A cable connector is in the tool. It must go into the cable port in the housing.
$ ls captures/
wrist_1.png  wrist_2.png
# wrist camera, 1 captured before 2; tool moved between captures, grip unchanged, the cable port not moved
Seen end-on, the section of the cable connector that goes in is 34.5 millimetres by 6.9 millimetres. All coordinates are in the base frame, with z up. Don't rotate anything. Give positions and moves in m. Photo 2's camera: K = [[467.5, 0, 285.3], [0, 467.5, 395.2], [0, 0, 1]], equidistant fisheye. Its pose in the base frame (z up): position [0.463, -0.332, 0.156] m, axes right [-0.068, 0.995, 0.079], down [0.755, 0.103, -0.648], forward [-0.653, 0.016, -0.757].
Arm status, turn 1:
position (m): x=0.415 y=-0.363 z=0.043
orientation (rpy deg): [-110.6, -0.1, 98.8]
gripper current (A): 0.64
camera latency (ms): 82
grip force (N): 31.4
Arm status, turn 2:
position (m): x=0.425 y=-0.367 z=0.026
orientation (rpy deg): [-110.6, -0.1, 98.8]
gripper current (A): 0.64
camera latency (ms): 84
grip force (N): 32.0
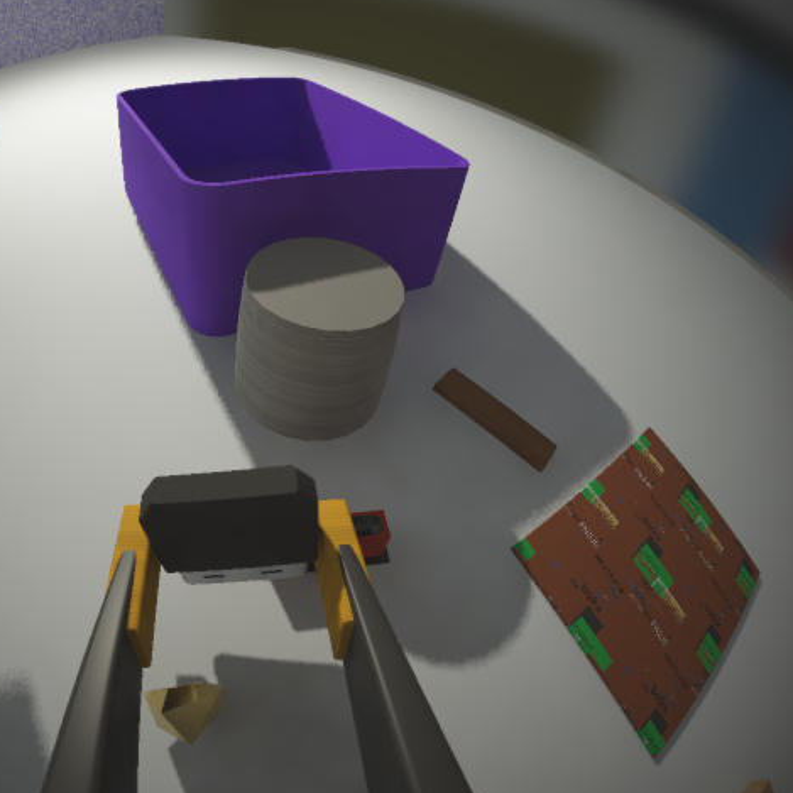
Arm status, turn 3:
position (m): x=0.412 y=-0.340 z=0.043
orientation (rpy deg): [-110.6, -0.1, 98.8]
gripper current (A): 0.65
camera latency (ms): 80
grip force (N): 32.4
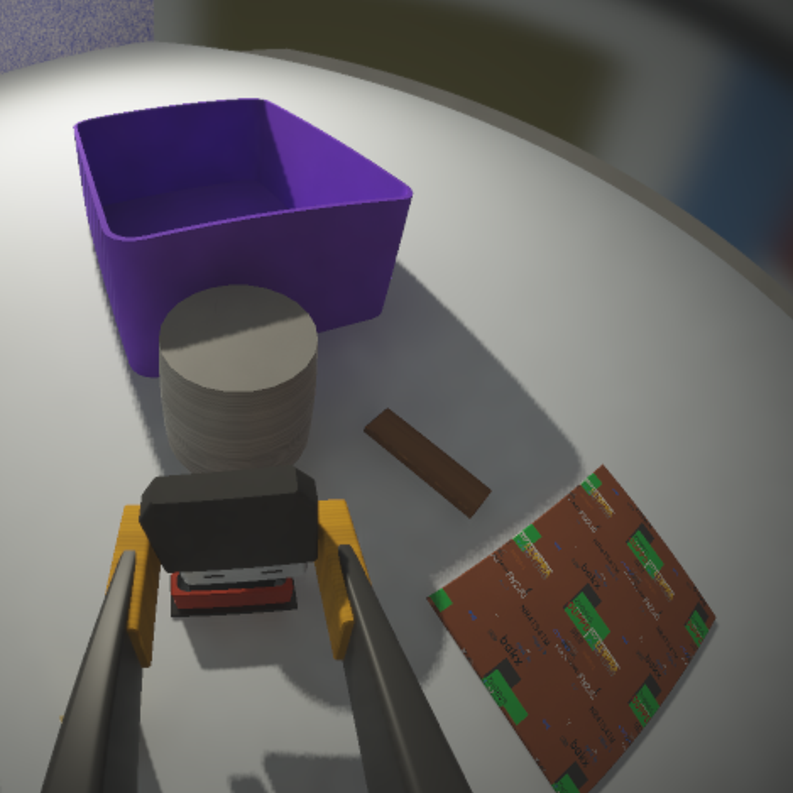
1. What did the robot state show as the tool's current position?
x=0.412 y=-0.340 z=0.043
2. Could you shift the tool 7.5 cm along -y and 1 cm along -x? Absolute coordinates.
x=0.402 y=-0.415 z=0.043
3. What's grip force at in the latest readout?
32.4 N
